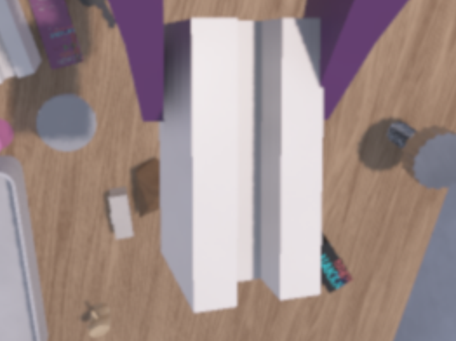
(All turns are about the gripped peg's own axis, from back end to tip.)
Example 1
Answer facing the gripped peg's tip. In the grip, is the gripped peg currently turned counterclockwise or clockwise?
Clockwise
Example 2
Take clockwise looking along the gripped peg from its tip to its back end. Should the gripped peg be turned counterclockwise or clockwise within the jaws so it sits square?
Counterclockwise
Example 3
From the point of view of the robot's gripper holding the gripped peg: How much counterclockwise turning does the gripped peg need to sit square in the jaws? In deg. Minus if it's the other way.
-13.5
